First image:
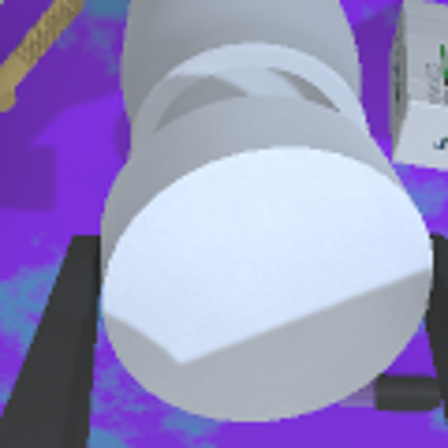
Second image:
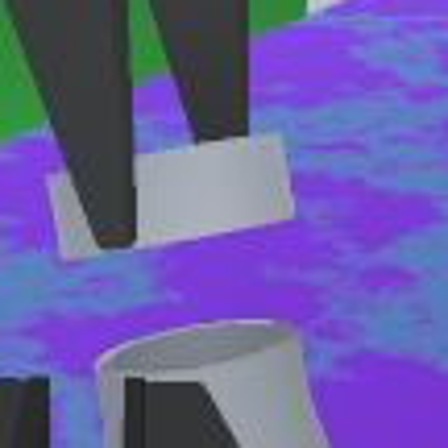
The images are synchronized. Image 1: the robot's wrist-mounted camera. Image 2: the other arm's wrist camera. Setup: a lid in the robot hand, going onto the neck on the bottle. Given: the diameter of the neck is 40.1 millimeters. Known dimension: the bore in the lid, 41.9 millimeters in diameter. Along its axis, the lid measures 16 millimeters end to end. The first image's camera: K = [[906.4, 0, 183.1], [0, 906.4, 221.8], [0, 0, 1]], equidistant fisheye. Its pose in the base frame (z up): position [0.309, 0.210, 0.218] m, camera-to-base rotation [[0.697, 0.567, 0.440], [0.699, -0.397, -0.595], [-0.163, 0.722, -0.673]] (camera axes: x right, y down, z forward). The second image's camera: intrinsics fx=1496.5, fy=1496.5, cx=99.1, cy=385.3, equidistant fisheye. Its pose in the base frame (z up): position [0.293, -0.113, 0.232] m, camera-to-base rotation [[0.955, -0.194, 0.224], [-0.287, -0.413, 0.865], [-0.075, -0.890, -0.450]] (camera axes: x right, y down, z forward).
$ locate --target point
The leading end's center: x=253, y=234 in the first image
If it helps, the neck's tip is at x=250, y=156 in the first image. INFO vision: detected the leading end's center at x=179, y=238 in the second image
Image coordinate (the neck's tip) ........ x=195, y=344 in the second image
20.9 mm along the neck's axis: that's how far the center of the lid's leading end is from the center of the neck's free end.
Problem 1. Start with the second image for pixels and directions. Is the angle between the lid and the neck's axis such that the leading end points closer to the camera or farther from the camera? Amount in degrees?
6° closer

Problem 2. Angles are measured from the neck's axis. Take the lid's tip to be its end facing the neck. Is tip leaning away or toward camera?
toward

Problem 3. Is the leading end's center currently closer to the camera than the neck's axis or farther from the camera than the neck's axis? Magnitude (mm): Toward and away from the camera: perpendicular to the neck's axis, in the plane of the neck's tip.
1.1 mm closer
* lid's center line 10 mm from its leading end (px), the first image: x=264, y=273
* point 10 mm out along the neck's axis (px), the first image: x=254, y=189
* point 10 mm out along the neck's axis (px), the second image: x=186, y=294
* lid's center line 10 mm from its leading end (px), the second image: x=169, y=186
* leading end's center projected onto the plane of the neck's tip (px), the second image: x=198, y=345
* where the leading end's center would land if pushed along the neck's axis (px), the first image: x=245, y=160
